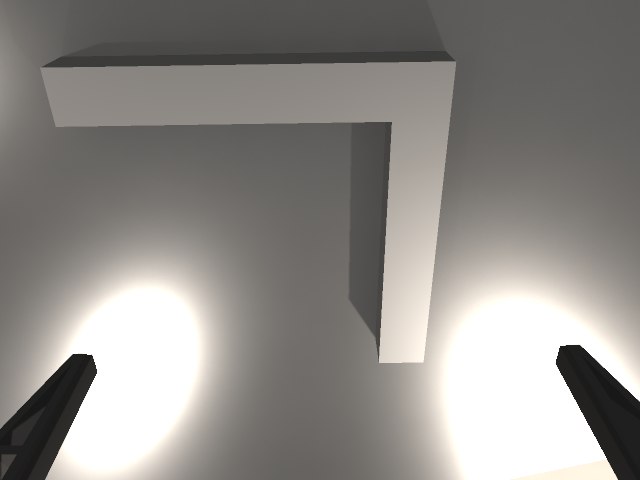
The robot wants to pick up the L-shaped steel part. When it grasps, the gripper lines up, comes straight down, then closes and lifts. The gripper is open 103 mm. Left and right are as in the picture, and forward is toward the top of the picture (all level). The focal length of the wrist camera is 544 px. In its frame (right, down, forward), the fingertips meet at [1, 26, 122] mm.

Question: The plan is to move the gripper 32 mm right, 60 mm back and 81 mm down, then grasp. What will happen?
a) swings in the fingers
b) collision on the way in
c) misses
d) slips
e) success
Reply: a

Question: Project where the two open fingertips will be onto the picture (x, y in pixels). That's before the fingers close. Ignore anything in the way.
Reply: [273, 334] and [526, 329]

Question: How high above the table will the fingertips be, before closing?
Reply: 7 mm

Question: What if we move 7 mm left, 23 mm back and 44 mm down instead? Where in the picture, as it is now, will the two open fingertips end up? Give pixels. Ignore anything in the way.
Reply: [137, 319] and [465, 313]

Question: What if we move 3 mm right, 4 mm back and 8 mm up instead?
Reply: [99, 403] and [580, 394]

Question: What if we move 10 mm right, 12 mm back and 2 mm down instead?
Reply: [148, 394] and [583, 386]

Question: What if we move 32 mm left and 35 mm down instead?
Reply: [23, 276] and [393, 268]

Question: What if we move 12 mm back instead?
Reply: [106, 401] and [545, 393]

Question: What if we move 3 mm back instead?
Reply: [98, 372] and [554, 363]
